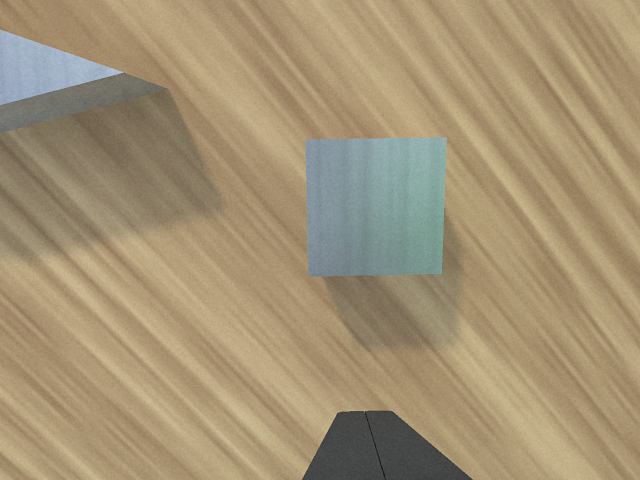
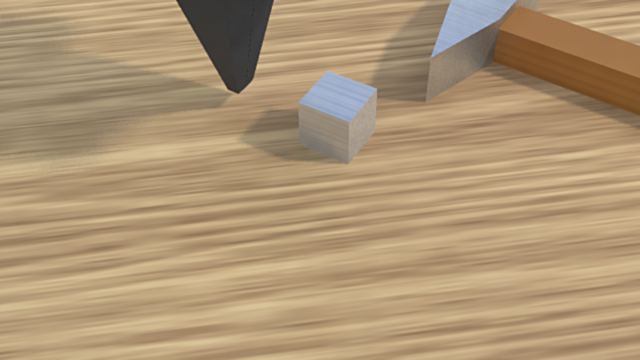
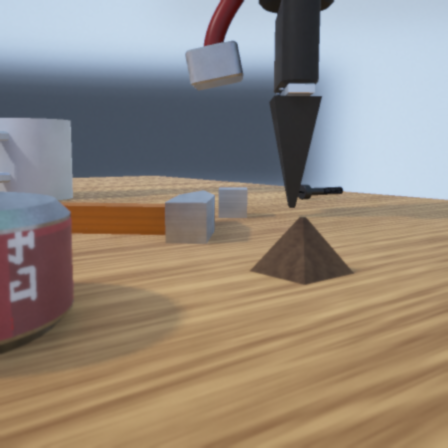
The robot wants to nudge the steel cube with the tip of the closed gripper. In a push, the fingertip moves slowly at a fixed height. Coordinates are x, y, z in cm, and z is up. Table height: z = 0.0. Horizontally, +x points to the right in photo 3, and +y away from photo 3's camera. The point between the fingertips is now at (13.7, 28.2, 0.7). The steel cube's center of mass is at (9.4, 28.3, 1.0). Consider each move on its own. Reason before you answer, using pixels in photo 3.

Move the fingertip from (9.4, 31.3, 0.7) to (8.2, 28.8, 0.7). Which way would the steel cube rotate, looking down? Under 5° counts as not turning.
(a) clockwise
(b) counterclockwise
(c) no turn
Center of mass: (233, 202)
Path: (232, 203) to (217, 206)
Looking along the push, its line passes 1.2 cm right of the center of mass.
Pushing on the right turns it counterclockwise.
Answer: b

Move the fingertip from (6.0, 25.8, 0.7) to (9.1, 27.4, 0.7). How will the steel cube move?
Center of mass: (233, 202)
Path: (184, 210) to (229, 208)
Looking along the push, its line passes 0.8 cm right of the center of mass.
Pushing on the right turns it counterclockwise.
Answer: It slides, and turns counterclockwise by about 15° (seen from above).

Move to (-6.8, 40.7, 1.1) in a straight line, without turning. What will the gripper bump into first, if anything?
Path of the gripper's tip: (291, 207) to (63, 188)
Height above the table: 0.7 cm to 1.1 cm
After 3.4 cm, a finger hits the steel cube at (246, 187).
Answer: The steel cube
